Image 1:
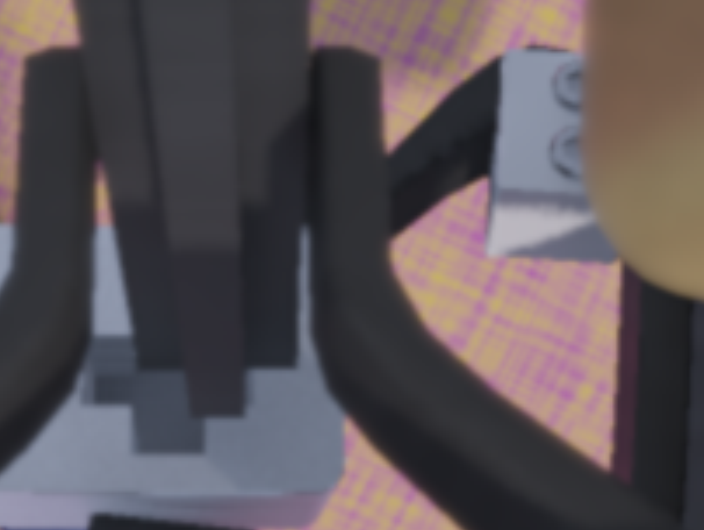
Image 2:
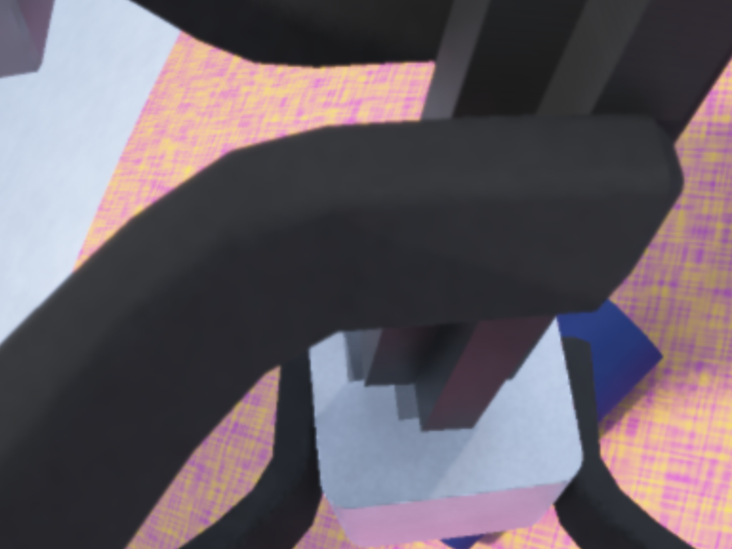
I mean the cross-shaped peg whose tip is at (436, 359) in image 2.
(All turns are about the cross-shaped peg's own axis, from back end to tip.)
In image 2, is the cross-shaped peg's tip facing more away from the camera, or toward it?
away
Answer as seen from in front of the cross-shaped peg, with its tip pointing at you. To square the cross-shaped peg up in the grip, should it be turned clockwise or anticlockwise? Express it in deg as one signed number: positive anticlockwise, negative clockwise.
0
